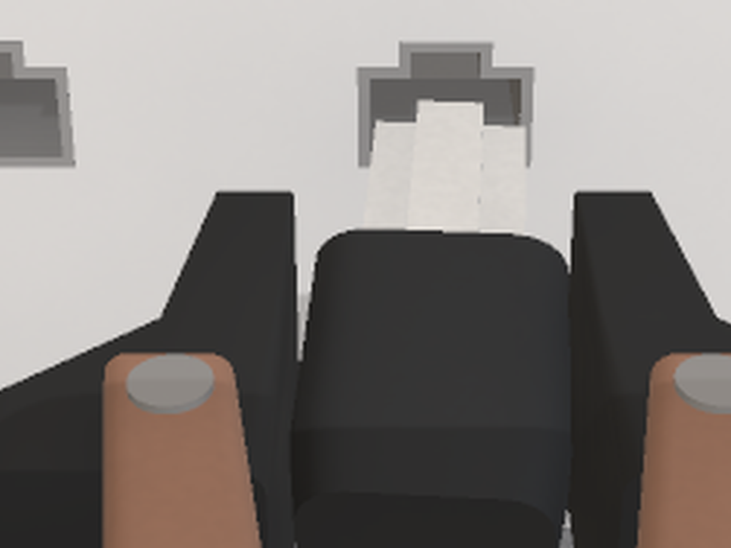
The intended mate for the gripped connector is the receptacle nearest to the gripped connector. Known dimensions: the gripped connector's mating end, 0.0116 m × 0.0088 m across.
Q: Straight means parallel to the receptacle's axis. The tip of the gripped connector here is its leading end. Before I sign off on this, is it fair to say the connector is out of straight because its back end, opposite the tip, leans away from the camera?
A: Yes
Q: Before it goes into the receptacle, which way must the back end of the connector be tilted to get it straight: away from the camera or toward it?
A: The back end must be tilted 13° toward the camera.
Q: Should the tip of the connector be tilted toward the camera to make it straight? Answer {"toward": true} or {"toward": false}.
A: {"toward": false}
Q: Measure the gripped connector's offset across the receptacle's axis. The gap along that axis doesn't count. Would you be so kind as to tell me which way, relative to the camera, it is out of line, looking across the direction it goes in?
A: Away from the camera
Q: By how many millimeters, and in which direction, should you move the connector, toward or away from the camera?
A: 1.3 mm toward the camera
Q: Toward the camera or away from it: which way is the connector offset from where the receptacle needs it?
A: Away
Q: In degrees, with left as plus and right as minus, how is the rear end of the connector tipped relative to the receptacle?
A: +5°
